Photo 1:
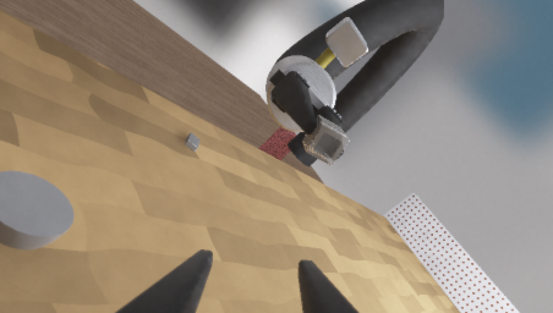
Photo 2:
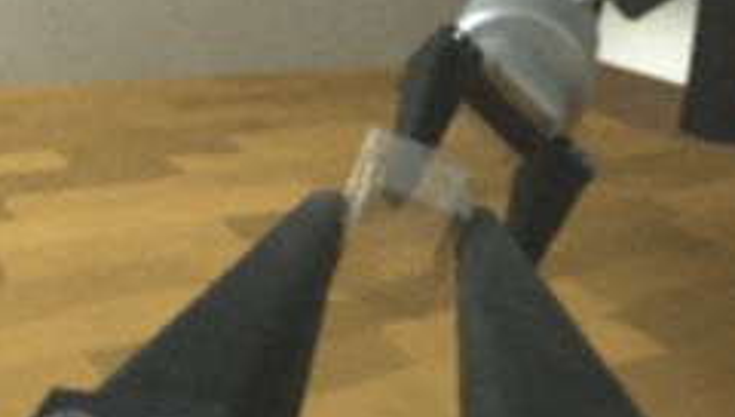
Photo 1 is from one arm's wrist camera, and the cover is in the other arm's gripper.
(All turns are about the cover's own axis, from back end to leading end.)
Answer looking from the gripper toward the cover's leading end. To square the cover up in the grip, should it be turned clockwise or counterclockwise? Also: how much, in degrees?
15° counterclockwise

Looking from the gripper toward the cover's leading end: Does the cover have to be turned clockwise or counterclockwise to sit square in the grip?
counterclockwise
